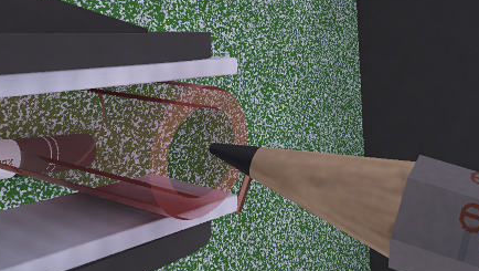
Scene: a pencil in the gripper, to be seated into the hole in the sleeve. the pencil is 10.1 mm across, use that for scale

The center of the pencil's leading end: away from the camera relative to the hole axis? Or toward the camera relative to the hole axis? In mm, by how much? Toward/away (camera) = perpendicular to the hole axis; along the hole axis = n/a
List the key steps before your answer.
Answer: Leading end at (211, 147), hole at (203, 151)
Gap along the axis ≈ 8.5 mm
Pushed straight in, it lands at (150, 135)
Its miss has a component of 55.2 px toward the camera
Scale that way ≈ 6.73 px/mm
Offset = 55.2 / 6.73 = 8.2 mm
So: toward, 8.2 mm
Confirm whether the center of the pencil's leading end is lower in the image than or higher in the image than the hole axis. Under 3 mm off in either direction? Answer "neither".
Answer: neither
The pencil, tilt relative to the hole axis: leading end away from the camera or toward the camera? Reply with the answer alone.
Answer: toward
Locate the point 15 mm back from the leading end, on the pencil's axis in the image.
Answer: (356, 193)
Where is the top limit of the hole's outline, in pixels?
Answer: (215, 107)
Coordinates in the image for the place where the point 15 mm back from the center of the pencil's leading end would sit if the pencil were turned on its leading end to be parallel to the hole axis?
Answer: (343, 173)
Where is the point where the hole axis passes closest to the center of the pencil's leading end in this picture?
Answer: (261, 163)
